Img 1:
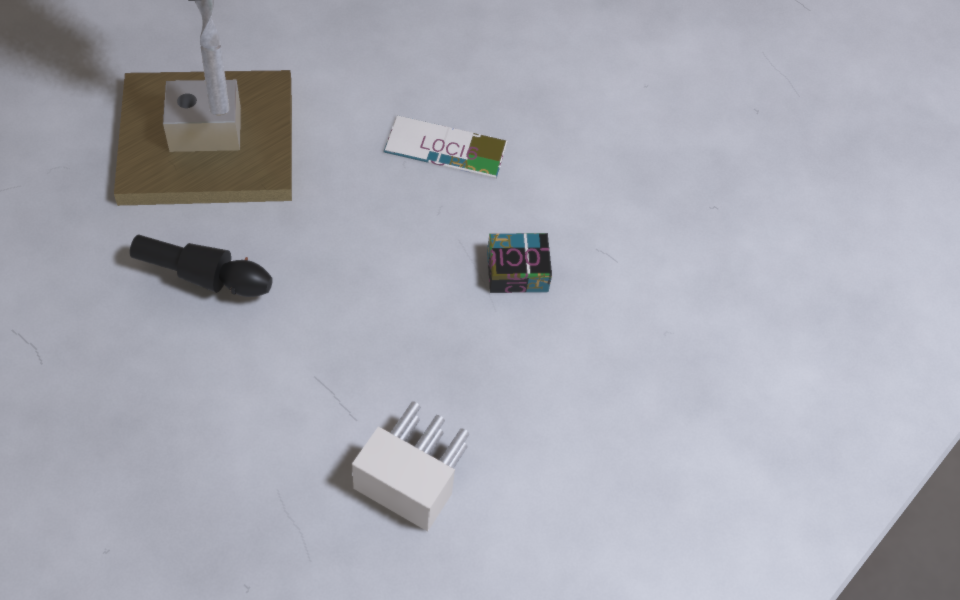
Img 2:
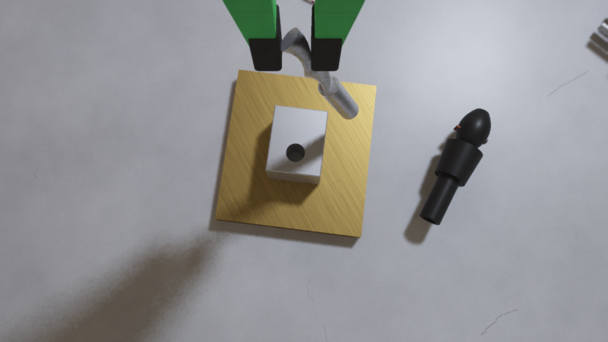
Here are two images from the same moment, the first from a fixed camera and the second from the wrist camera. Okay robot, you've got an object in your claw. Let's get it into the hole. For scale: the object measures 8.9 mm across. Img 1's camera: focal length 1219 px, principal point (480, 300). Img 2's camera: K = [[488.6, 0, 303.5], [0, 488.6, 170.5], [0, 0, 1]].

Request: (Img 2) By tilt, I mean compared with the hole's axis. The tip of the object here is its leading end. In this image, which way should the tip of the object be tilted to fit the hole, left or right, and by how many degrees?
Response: Left, 20.2 degrees
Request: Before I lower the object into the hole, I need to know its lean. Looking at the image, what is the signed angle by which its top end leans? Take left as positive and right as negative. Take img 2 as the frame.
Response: 20.2°
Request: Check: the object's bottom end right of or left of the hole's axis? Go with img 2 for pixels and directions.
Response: right
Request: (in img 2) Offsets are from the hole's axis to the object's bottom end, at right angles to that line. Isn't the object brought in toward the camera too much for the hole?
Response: No
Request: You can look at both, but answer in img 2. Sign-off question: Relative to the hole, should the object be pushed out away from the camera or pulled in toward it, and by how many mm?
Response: In toward the camera, 18.5 mm
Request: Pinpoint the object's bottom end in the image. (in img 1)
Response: (219, 111)
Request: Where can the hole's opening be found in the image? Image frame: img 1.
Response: (186, 100)
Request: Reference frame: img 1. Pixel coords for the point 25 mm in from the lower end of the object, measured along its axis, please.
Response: (212, 61)
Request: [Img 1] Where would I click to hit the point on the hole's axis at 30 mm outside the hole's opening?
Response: (177, 57)
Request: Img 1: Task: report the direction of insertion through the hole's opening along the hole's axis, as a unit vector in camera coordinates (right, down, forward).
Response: [-0.07, 0.53, 0.85]
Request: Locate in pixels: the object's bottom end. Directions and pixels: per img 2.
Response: (349, 110)
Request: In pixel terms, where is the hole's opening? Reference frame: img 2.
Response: (295, 152)
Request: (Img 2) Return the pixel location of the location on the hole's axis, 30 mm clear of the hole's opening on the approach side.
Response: (294, 136)
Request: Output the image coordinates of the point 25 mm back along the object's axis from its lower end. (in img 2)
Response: (333, 92)
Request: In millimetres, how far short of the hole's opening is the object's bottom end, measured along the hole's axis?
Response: 18.5 mm
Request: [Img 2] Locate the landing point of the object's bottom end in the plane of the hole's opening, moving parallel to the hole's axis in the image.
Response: (346, 122)
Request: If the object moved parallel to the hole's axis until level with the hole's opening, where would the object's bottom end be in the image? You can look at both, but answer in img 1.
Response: (224, 137)
